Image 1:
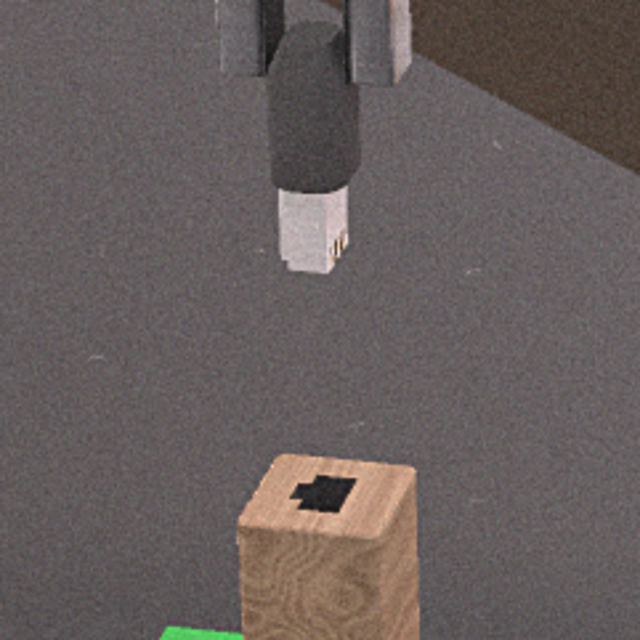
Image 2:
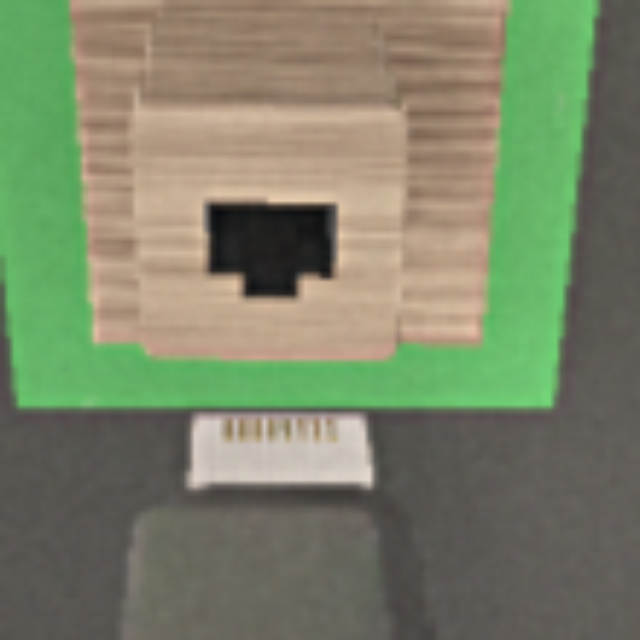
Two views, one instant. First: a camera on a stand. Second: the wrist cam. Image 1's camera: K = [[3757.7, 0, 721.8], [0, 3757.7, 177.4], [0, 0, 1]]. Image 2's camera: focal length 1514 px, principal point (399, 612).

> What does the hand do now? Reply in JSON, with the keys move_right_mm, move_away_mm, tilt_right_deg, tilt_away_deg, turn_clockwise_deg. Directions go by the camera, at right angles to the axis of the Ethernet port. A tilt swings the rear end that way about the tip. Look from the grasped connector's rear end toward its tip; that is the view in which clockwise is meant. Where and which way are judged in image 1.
{"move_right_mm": 0.1, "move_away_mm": -0.1, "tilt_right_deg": 0, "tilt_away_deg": 0, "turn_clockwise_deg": 0}
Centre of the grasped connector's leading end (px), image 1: (318, 257)
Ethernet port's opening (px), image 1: (327, 493)
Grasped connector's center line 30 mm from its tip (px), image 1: (313, 87)
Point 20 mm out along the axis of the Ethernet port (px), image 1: (323, 387)
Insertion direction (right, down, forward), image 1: [-0.01, 0.91, 0.41]
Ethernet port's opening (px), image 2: (271, 240)
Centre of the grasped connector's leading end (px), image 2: (279, 458)
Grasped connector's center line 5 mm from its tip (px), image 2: (280, 492)
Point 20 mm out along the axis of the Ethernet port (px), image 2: (274, 324)
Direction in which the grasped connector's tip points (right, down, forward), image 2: [-0.08, -0.54, 0.83]
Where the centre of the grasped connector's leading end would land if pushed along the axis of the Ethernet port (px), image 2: (270, 241)
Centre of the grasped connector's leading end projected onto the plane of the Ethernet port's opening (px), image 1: (326, 493)
